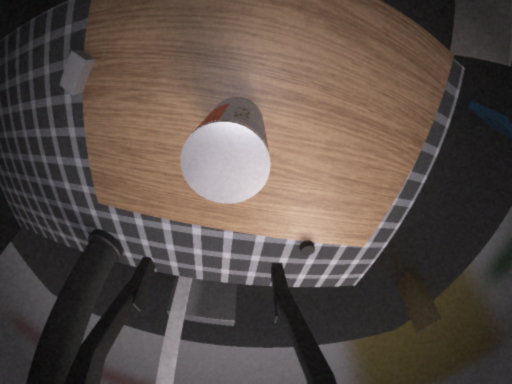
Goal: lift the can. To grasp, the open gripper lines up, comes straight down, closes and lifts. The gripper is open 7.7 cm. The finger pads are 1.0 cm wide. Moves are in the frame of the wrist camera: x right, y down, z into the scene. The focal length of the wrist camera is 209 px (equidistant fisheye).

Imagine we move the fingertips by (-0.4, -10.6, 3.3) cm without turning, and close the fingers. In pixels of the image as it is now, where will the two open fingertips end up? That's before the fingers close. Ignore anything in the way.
(169, 119) and (263, 116)

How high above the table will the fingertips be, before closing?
9.3 cm

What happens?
It slips out as the fingers close.
